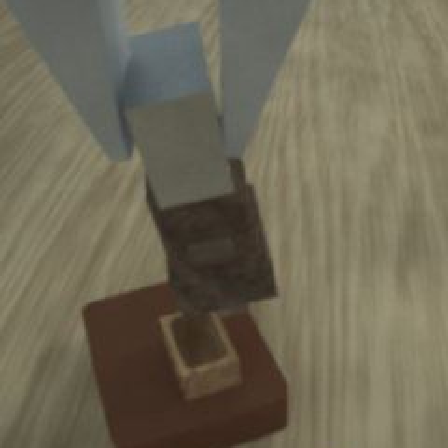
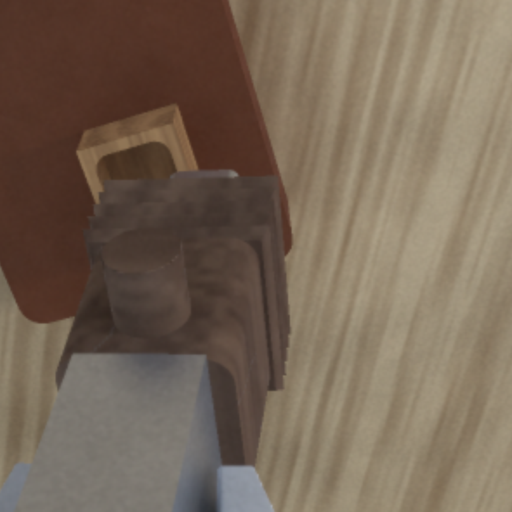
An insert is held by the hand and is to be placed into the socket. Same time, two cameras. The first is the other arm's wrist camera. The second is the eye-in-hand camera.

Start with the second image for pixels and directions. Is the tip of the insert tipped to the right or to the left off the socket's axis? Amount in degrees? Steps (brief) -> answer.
Tip at [210, 217]
50 mm back along its center line: [145, 480]
If it were straight, that would be at [202, 414]
The difference has a component of 47.8 px to the left
At about 9.98 px/mm, that's 47.8 / 9.98 = 4.8 mm
Its tail end leans asin(4.8 / 50) = 6° that way, so its tip points to the right
Answer: Right, 6 degrees
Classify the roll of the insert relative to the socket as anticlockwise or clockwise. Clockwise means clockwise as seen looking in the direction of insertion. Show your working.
Across its tip, its midline runs from [179, 218] to [242, 217]
Matched to the socket, that would run from [180, 224] to [241, 211]
So it's rolled about 12° clockwise
Answer: Clockwise
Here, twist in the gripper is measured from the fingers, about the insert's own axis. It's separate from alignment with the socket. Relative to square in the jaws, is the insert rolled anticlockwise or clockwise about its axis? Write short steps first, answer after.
Across its tip, its midline runs from [179, 218] to [242, 217]
Square in the fingers, that would run from [178, 214] to [242, 221]
So it's rolled about 8° anticlockwise
Answer: Anticlockwise
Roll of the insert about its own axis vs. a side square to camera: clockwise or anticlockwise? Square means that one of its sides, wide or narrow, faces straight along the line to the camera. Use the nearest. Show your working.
Across its tip, its midline runs from [179, 218] to [242, 217]
Square to the camera, that would run from [179, 210] to [242, 225]
So it's rolled about 18° anticlockwise
Answer: Anticlockwise
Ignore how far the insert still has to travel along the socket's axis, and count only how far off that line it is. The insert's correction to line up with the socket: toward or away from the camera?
Away
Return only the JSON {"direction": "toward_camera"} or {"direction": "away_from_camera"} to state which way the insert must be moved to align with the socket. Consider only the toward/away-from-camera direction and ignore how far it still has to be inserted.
{"direction": "away_from_camera"}
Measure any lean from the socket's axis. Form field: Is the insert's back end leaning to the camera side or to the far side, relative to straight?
The back end leans 11° to the far side.
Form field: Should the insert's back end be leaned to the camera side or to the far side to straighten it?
The back end should be leaned 11° to the camera side.
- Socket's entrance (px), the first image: [197, 338]
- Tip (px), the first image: [230, 289]
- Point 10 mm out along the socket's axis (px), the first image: [193, 311]
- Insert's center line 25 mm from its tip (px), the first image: [210, 223]
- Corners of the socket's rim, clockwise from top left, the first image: [167, 320], [208, 308], [229, 356], [185, 370]
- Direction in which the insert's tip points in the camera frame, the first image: [0.08, 0.61, 0.79]
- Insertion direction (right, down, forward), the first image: [-0.01, 0.75, 0.66]
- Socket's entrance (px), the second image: [147, 203]
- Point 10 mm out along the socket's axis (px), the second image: [143, 228]
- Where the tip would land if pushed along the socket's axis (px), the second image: [212, 183]
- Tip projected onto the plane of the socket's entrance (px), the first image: [234, 326]
